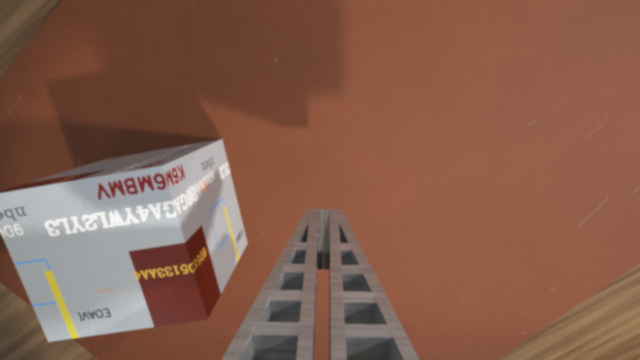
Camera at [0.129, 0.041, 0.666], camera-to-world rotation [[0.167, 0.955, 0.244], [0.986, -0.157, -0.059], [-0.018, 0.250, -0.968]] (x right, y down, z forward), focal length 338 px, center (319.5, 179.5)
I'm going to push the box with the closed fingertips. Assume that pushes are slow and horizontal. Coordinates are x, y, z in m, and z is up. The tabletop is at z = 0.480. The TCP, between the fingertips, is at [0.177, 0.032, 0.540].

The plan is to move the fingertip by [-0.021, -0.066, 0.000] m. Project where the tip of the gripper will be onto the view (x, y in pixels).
[150, 194]

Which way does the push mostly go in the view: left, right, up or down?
left

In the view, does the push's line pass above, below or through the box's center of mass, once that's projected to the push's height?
Above it

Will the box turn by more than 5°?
Yes
